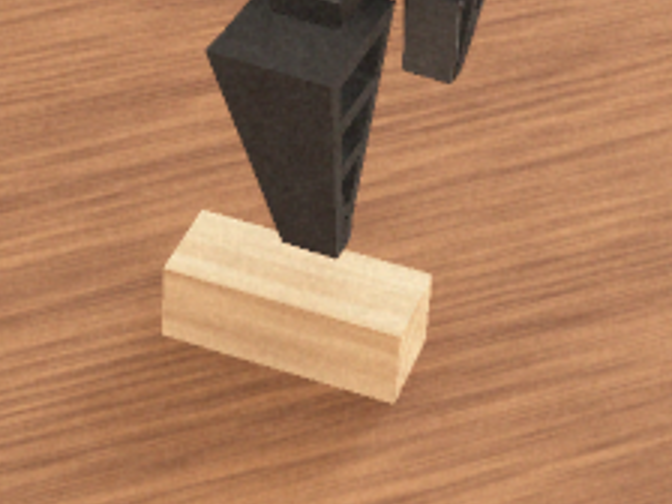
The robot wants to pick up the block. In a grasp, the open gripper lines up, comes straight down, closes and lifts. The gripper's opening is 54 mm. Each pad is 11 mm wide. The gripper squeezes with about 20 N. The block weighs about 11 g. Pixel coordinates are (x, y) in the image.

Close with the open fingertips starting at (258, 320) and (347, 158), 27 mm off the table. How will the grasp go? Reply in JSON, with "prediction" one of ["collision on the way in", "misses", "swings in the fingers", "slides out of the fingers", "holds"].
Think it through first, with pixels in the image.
Way in: clear.
Between the pads: nothing. They close 9 mm short of it.
Answer: {"prediction": "misses"}
